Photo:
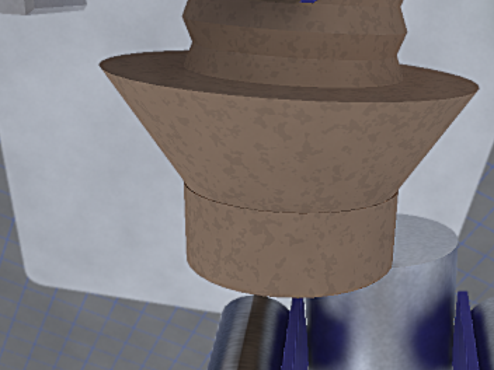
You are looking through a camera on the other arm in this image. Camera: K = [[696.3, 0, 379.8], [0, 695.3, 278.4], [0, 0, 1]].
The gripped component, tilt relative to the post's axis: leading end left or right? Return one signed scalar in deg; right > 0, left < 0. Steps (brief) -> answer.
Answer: Leading end at (291, 256)
30 mm back along its center line: (296, 39)
If it were straight, that would be at (279, 39)
The difference has a component of 17.3 px right
At about 7.84 px/mm, that's 17.3 / 7.84 = 2.2 mm
Its rear end leans asin(2.2 / 30) = 4° that way, so its leading end points left
=> -4
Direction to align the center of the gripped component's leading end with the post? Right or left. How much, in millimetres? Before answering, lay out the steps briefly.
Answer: Leading end at (291, 256), post at (380, 237)
Gap along the axis ≈ 1.2 mm
Pushed straight on, it lands at (291, 264)
Its miss has a component of 89.0 px left
Scale that way ≈ 6.53 px/mm
Offset = 89.0 / 6.53 = 13.6 mm
=> right, 13.6 mm
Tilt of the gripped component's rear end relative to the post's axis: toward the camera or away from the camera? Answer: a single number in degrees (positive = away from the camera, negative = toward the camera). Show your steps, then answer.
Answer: Leading end at (291, 256)
30 mm back along its center line: (296, 39)
If it were straight, that would be at (279, 39)
The difference has a component of 0.4 px away from the camera
At about 0.85 px/mm, that's 0.4 / 0.85 = 0.5 mm
Its rear end leans asin(0.5 / 30) = 1° that way, so its leading end points toward the camera
=> 1
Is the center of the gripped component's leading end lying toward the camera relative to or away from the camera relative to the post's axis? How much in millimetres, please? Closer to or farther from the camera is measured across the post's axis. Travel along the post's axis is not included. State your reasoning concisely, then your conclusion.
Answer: Leading end at (291, 256), post at (380, 237)
Gap along the axis ≈ 1.2 mm
Pushed straight on, it lands at (291, 264)
Its miss has a component of 24.4 px toward the camera
Scale that way ≈ 2.41 px/mm
Offset = 24.4 / 2.41 = 10.1 mm
=> toward, 10.1 mm
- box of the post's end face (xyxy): [302, 213, 458, 267]
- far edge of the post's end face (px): (375, 212)
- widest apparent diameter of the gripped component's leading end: 205 px
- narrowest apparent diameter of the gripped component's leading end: 75 px
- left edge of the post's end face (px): (302, 239)
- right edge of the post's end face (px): (456, 235)
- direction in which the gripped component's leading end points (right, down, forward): [-0.07, 0.92, 0.39]
